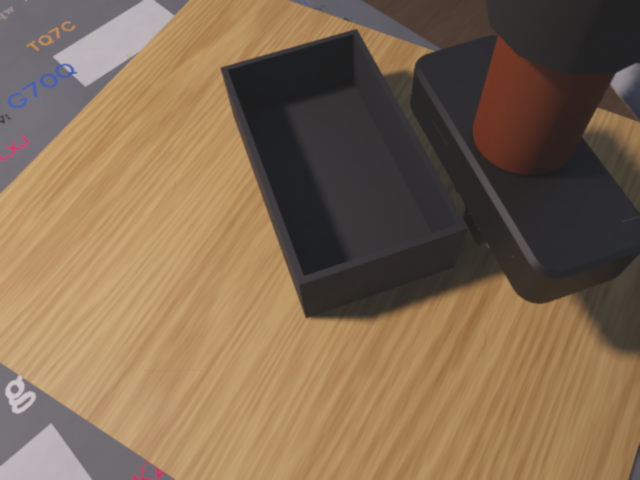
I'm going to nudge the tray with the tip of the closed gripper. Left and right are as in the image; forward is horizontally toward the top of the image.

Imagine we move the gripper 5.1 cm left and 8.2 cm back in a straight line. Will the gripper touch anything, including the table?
Yes
